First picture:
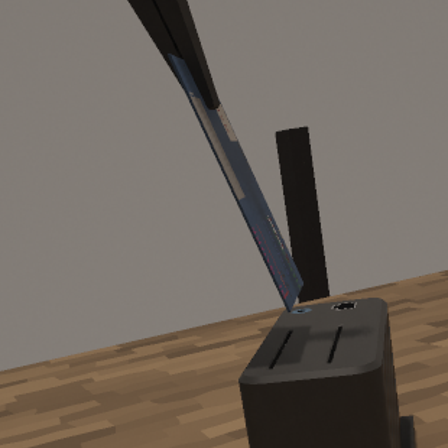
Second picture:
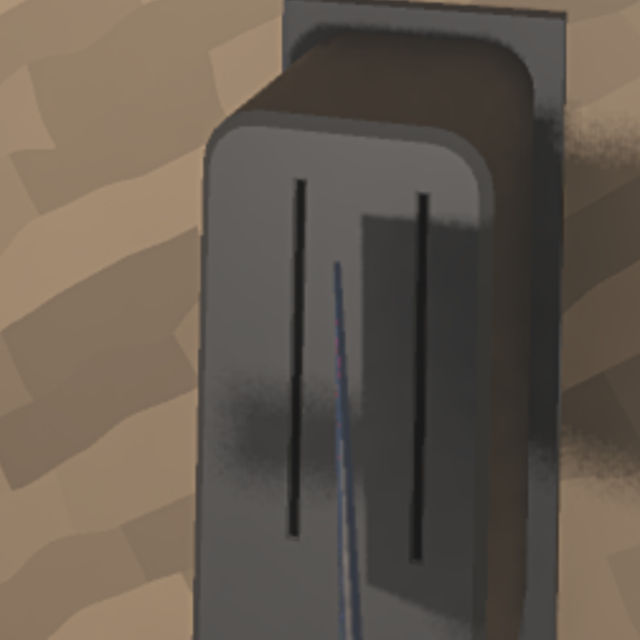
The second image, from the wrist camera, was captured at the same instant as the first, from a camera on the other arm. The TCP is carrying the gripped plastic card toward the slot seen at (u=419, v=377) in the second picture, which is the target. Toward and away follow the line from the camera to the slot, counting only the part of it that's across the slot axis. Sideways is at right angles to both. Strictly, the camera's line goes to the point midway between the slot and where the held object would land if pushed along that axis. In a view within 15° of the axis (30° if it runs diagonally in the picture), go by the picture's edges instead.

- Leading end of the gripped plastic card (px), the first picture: (296, 297)
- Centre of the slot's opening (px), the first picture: (281, 348)
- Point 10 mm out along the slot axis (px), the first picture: (277, 320)
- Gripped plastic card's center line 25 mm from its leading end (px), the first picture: (266, 231)
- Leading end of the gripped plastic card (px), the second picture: (340, 458)
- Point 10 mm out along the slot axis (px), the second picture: (405, 413)
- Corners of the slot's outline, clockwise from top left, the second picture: (418, 200), (427, 201), (420, 556), (411, 554)
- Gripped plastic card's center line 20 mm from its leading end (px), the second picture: (344, 556)
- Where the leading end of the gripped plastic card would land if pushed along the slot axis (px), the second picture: (369, 395)
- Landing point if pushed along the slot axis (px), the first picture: (303, 343)
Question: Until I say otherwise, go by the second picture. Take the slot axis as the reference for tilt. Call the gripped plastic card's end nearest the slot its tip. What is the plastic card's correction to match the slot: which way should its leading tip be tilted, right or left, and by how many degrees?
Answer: Right, 16 degrees
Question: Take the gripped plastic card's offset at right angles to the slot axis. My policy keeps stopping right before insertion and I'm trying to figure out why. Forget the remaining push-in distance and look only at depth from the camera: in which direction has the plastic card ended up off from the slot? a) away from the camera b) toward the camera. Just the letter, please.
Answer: a
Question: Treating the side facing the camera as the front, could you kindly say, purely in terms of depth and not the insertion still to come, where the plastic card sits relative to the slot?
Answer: Behind it
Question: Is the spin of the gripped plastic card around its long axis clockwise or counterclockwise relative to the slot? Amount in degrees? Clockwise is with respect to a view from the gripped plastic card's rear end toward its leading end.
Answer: 2 degrees counterclockwise
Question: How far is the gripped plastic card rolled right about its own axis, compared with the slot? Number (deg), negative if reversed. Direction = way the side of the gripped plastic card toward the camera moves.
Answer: -2
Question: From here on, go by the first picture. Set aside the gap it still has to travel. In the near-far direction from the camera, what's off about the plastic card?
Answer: It's too far from the camera.
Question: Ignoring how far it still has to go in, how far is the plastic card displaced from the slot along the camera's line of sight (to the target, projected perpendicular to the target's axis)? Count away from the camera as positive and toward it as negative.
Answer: +3 mm
